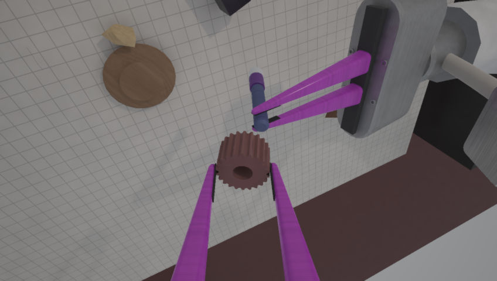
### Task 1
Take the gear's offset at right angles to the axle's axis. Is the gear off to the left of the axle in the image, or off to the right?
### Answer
It's off to the left.
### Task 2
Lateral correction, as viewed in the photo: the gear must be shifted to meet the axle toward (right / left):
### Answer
Right
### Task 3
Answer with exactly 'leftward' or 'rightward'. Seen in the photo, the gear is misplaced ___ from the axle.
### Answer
leftward
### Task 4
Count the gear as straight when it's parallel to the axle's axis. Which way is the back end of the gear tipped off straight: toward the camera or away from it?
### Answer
The back end is tipped away from the camera.
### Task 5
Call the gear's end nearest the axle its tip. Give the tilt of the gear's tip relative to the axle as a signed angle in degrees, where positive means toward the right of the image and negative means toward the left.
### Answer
+5°
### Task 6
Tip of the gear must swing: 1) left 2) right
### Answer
1
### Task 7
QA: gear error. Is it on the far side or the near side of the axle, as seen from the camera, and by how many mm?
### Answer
Near side, 6 mm
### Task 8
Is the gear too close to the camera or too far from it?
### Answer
Too close
